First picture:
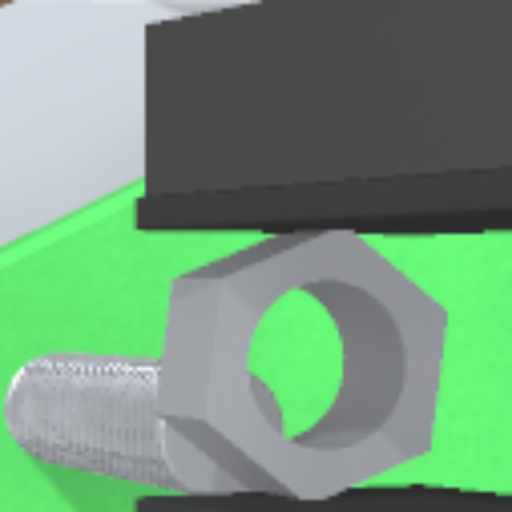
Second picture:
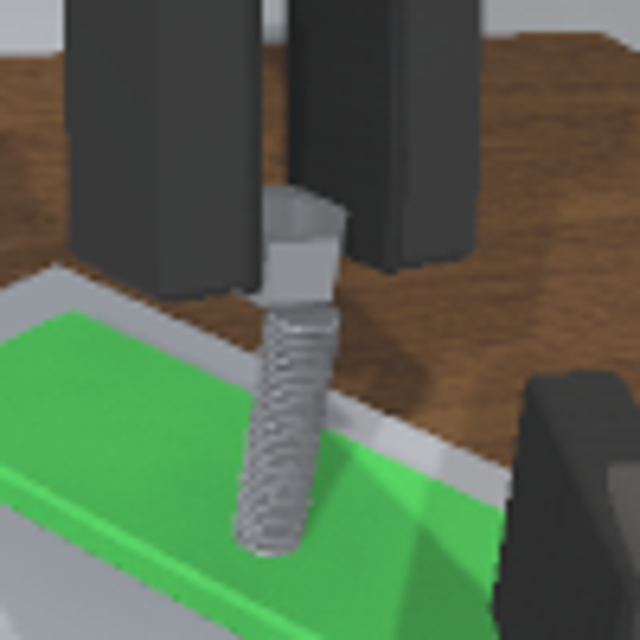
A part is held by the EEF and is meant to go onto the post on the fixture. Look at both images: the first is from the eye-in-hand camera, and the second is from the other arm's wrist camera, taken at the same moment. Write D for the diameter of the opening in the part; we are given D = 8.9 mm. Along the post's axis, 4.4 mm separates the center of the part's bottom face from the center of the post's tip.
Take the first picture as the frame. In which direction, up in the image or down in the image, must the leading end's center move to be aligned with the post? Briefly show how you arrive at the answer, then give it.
Leading end at (269, 361), post at (223, 431)
Gap along the axis ≈ 4.4 mm
Pushed straight on, it lands at (235, 359)
Its miss has a component of 73.3 px up in the image
Scale that way ≈ 17.39 px/mm
Offset = 73.3 / 17.39 = 4.2 mm
=> Down

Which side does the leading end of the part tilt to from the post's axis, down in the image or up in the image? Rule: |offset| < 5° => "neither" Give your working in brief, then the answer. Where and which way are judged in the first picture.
Leading end at (269, 361)
10 mm back along its center line: (357, 367)
If it were straight, that would be at (357, 367)
The difference has a component of 0.0 px up in the image
At about 19.73 px/mm, that's 0.0 / 19.73 = 0.0 mm
Its rear end leans asin(0.0 / 10) = 0° that way
=> neither

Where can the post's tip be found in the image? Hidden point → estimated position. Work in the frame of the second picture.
(304, 311)

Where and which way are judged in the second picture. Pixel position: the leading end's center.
(271, 275)

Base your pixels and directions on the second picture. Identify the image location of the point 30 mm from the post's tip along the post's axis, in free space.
(346, 31)

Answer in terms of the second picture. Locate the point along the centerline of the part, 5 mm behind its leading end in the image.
(277, 229)

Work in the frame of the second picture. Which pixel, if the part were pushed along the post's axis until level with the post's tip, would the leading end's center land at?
(265, 314)

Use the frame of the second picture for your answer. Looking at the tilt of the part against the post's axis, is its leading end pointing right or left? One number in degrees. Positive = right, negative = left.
0
